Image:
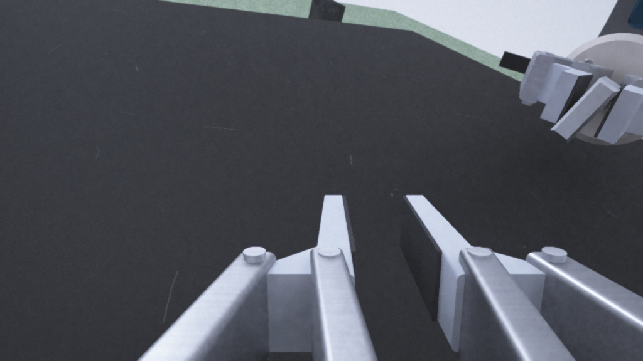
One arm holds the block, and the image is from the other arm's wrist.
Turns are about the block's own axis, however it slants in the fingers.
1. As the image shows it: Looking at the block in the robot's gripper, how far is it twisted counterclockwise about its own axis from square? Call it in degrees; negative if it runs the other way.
-17.5

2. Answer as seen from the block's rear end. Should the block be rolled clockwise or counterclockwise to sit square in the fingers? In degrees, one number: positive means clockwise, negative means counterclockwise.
17.5

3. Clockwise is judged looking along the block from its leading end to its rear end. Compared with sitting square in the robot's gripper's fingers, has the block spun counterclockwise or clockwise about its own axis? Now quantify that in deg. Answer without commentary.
clockwise, 17.5 degrees

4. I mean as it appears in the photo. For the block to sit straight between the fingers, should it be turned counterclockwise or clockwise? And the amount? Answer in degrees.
counterclockwise, 17.5 degrees
